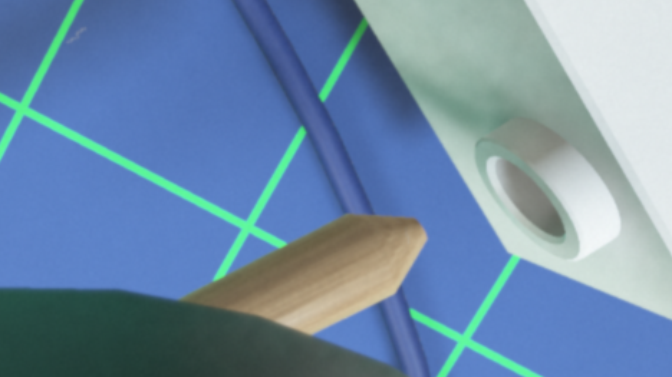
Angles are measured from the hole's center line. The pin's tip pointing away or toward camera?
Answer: away
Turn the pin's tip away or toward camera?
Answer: toward
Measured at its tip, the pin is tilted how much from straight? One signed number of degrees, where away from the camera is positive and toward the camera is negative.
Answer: +2°
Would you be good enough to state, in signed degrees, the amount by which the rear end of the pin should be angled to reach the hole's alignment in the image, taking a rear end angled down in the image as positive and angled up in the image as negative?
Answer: +6°
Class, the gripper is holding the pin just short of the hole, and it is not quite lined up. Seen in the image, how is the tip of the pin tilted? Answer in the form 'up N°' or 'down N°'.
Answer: down 6°
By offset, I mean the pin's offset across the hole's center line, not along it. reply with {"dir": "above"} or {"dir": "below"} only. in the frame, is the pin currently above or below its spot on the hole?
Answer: {"dir": "above"}
